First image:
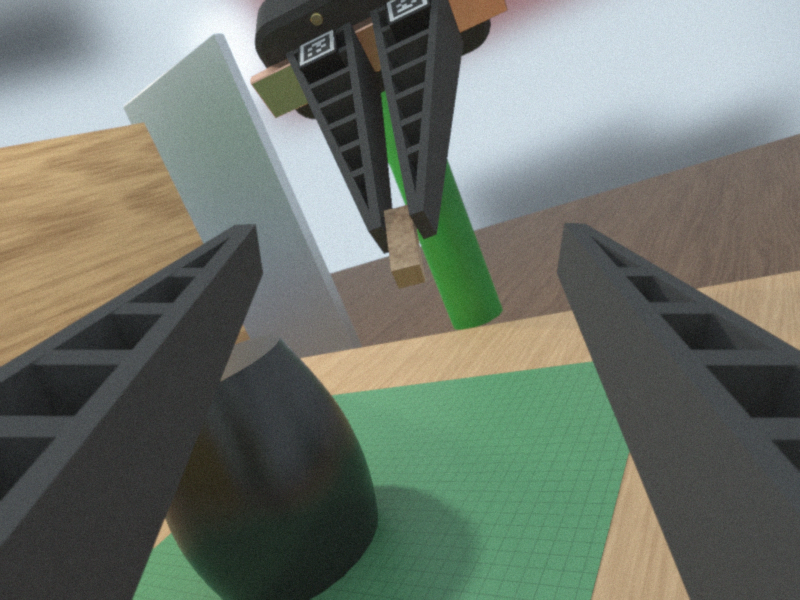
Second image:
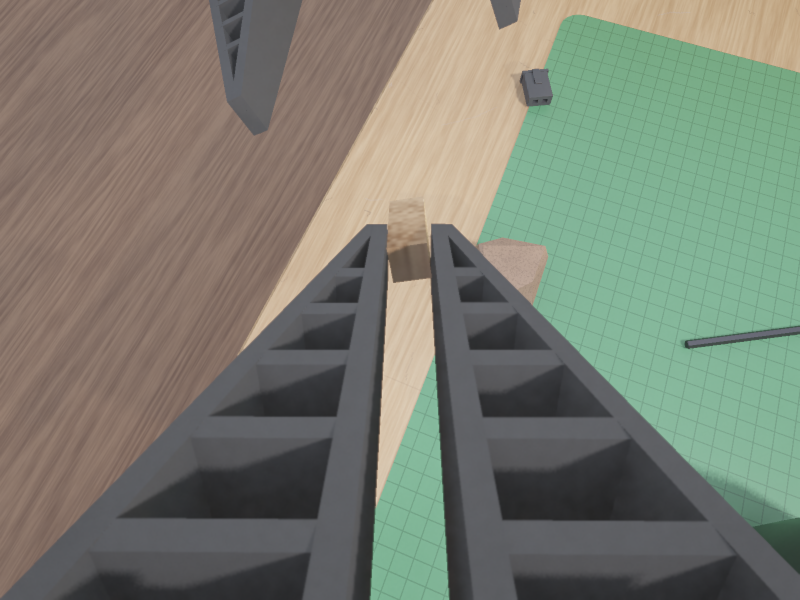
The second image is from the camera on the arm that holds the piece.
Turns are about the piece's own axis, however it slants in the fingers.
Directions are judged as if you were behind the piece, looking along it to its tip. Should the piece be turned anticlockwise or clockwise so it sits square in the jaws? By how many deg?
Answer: clockwise, 8 deg

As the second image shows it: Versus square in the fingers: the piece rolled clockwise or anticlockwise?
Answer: anticlockwise
